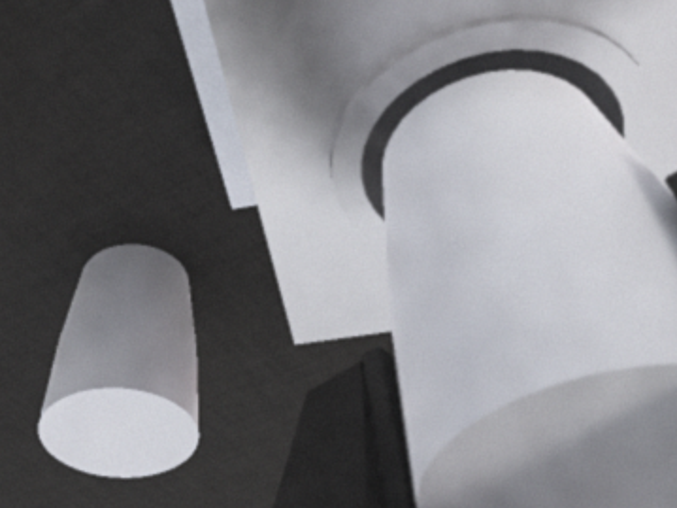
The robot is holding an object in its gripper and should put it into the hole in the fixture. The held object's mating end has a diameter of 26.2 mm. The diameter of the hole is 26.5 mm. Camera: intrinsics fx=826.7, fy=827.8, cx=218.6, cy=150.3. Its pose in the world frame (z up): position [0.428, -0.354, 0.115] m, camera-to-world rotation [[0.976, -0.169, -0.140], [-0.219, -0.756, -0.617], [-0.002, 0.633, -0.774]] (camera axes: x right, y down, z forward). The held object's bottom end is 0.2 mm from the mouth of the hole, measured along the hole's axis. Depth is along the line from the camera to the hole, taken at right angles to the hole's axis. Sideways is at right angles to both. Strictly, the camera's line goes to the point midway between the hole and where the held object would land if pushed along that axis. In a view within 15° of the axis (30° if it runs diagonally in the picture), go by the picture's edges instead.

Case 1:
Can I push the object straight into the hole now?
Yes. It's lined up and straight, so slide it straight in.
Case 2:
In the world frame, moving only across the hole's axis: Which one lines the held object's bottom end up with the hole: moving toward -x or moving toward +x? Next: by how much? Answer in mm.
0.0 mm
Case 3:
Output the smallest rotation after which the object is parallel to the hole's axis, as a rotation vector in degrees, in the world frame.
[0, 0, 0]
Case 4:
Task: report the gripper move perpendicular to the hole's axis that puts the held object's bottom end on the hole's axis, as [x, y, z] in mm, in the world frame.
[0.0, 0.0, 0.0]
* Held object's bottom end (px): (490, 159)
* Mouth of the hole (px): (490, 158)
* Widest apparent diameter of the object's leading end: 224 px
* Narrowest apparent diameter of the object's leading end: 158 px
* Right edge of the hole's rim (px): (622, 112)
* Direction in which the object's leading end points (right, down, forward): [0.00, -0.63, 0.77]
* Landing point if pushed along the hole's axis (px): (490, 158)
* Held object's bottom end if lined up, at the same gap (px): (490, 159)
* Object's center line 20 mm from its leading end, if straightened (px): (550, 312)
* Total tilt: 0 degrees
